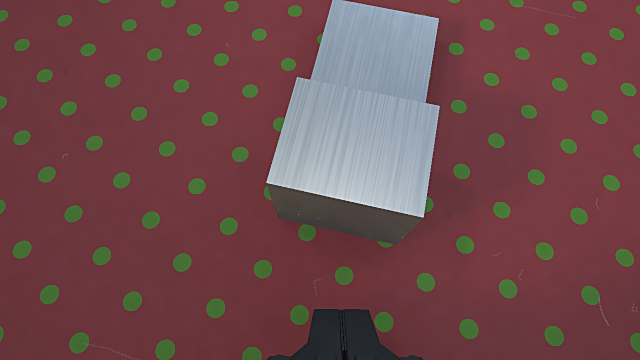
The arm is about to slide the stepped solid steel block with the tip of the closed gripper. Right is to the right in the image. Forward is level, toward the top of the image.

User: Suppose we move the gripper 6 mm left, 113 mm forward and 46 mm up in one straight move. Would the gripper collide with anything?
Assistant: Yes

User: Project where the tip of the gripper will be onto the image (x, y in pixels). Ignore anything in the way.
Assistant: (327, 0)
